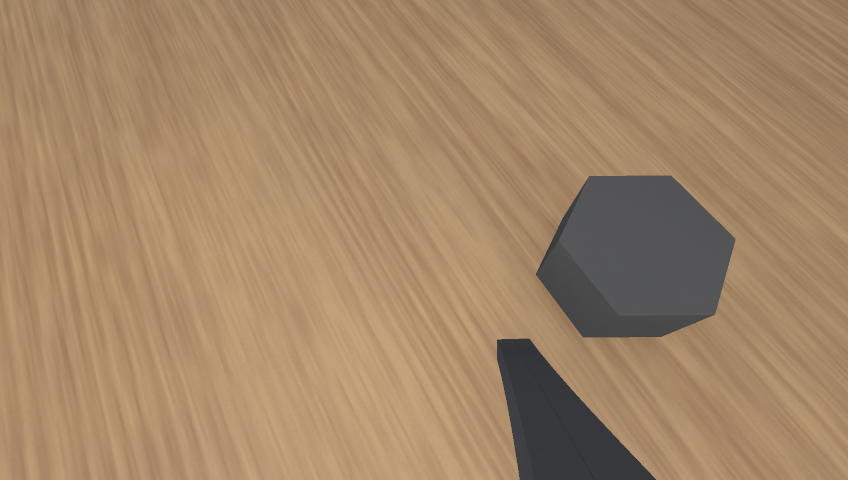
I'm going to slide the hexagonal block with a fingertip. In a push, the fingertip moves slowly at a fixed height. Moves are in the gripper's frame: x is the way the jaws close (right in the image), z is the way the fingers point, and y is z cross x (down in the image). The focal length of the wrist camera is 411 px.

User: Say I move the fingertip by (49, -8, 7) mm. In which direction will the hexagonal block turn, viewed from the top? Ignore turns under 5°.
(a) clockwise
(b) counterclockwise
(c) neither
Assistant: b
